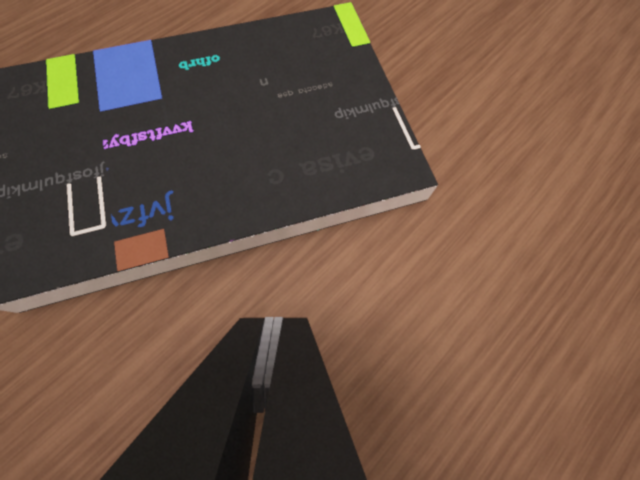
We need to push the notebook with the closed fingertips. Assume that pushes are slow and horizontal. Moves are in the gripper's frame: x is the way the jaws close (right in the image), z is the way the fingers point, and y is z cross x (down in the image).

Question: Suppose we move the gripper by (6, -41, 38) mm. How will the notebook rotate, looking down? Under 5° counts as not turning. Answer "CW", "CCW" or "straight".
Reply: CCW
